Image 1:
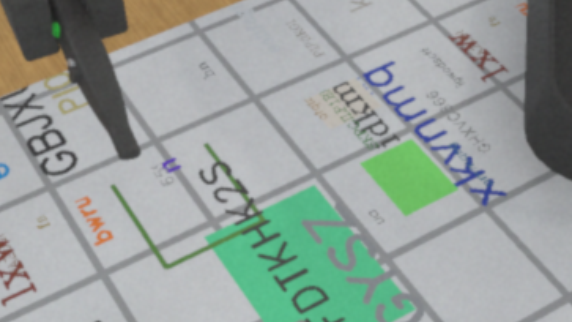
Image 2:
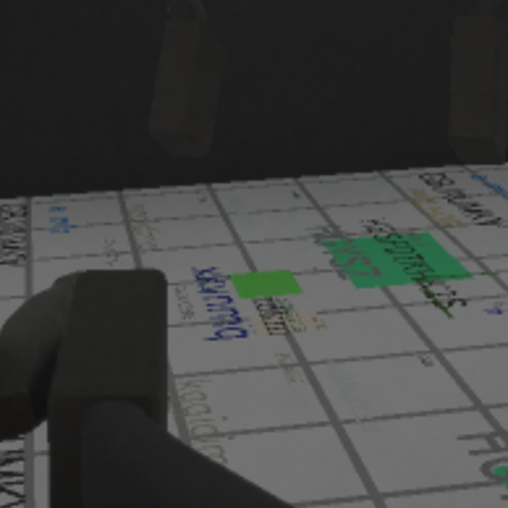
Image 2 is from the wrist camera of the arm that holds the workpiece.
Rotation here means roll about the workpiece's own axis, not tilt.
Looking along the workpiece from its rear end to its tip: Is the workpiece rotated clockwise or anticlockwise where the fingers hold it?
anticlockwise
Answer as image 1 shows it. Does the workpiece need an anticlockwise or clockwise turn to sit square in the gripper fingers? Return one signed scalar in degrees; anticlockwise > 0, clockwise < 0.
+16.8
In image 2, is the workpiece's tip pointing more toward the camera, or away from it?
away
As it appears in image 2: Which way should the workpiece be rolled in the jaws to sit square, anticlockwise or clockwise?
clockwise
